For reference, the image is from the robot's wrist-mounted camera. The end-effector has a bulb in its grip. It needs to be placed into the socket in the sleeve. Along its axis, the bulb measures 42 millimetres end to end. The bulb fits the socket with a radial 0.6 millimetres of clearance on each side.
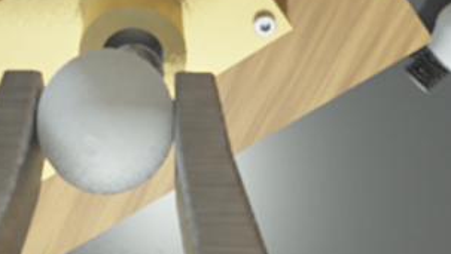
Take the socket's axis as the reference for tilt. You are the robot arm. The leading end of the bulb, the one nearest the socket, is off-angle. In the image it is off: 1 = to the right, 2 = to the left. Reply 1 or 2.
1
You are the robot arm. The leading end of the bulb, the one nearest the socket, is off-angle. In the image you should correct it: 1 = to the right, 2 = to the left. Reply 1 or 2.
2
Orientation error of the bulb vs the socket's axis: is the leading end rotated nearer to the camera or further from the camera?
further
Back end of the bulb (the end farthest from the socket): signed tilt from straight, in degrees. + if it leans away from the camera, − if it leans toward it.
-13°
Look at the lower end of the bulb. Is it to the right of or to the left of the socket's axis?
right
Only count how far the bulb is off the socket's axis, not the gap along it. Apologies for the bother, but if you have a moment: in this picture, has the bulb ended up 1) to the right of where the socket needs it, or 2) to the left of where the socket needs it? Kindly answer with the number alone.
1
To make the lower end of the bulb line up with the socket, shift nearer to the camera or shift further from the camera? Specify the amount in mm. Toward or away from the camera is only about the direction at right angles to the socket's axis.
0 mm
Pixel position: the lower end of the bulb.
[135, 73]
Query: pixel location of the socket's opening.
[132, 56]
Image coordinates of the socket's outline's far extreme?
[132, 85]
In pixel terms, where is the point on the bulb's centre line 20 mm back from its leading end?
[117, 101]
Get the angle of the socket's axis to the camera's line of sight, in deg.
28
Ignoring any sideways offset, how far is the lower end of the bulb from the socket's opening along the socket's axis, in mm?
8 mm
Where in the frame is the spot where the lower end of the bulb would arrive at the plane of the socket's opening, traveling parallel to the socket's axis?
[135, 55]
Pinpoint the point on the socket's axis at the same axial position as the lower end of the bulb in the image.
[132, 74]
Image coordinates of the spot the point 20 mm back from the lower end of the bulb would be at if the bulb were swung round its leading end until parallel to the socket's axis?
[135, 125]
